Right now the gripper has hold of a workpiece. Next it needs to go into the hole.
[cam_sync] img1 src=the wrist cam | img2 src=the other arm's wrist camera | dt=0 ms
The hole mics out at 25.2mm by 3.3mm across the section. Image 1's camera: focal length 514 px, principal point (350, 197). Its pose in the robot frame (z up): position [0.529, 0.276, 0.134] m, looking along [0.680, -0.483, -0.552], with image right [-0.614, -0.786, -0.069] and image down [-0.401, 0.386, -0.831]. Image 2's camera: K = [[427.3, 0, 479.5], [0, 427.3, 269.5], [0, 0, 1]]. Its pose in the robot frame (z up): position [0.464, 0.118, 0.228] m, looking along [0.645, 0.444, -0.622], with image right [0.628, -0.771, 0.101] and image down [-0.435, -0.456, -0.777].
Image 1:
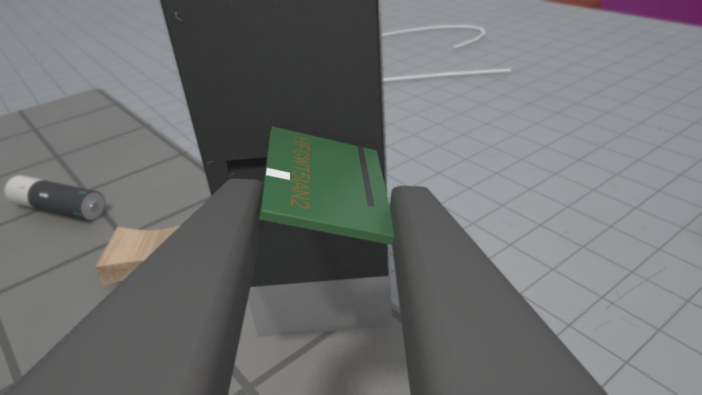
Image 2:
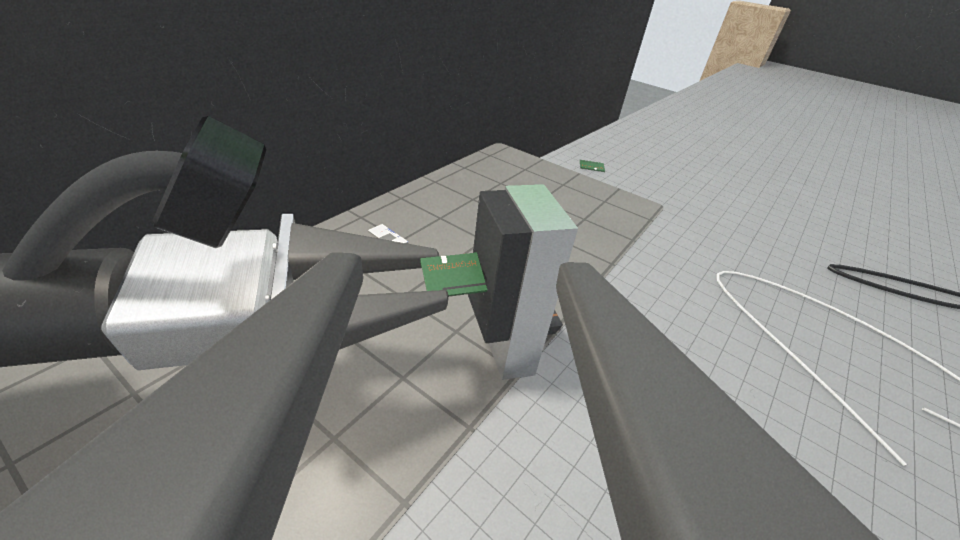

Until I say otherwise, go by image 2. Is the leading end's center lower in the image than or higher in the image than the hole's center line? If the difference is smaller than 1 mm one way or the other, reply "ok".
lower

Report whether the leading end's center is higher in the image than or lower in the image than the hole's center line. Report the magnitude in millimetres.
2.5 mm lower

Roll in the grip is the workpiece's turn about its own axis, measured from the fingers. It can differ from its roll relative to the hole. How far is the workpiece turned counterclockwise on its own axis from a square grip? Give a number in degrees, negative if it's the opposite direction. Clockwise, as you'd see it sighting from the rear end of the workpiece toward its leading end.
-13.2

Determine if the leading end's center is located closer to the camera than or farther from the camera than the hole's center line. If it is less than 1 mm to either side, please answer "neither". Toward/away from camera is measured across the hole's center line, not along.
closer

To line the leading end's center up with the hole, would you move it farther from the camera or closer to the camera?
farther

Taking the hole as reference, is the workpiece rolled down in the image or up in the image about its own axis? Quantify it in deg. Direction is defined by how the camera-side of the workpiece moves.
20.5° down
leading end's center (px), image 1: (324, 142)
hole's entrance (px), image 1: (280, 162)
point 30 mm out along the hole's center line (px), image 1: (269, 241)
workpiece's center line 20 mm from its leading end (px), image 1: (327, 190)
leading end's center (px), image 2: (481, 271)
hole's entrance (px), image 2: (480, 267)
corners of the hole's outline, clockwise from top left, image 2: (475, 252), (487, 279), (486, 283), (475, 256)
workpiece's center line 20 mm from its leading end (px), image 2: (446, 275)
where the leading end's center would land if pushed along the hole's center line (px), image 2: (487, 271)
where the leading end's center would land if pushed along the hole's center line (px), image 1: (324, 136)
